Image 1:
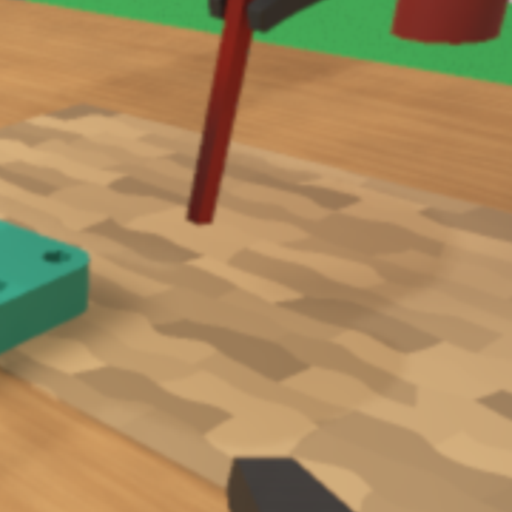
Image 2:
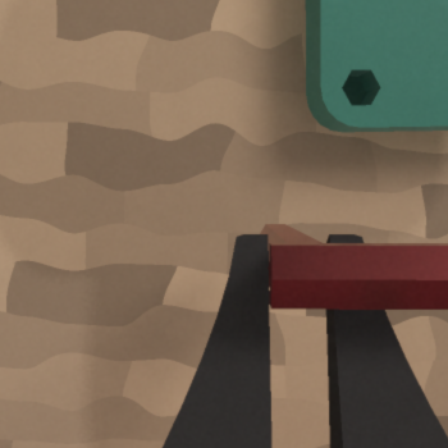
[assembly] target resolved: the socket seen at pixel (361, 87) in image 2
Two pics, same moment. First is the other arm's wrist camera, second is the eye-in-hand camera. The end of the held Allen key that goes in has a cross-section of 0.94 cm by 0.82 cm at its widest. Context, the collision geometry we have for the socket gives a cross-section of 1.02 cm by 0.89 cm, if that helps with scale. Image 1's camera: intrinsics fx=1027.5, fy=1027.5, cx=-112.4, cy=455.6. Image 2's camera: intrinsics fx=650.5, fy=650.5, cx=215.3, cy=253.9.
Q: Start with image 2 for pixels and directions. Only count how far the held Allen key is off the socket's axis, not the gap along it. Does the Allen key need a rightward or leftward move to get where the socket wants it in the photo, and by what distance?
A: Rightward, 23.3 mm

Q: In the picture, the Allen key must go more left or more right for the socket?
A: More right

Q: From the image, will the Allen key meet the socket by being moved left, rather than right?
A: No

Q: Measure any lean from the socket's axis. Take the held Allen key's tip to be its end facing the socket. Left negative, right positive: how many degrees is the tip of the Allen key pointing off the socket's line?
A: 7°

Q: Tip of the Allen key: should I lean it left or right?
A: Left.

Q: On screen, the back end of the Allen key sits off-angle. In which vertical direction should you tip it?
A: Down

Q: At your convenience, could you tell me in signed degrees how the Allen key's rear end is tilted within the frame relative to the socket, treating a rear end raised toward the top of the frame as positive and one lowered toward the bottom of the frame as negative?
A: +2°

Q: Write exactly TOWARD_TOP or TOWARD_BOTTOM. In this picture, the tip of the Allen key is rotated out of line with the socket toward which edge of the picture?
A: TOWARD_BOTTOM

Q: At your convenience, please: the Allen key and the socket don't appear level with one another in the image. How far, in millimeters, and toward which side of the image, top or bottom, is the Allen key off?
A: Toward the bottom, 38.4 mm

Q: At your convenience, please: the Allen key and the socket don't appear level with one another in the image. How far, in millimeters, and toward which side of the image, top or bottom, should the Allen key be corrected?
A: Toward the top, 38.4 mm
